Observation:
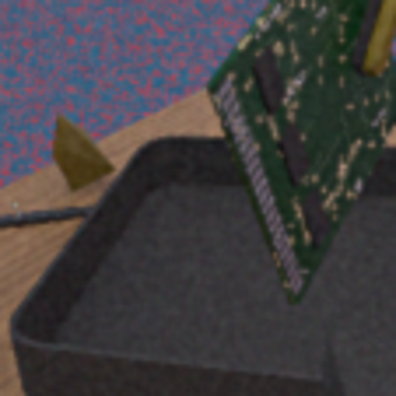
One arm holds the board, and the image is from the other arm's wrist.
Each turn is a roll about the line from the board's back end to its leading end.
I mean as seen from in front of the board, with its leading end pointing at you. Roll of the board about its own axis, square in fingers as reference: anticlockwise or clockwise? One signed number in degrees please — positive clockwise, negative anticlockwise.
-10
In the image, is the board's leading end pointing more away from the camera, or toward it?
toward
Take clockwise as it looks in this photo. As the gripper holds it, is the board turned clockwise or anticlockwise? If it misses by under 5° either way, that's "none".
anticlockwise
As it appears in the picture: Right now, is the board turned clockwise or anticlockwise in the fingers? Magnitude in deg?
anticlockwise, 10°
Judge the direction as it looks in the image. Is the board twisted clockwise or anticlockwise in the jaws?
anticlockwise
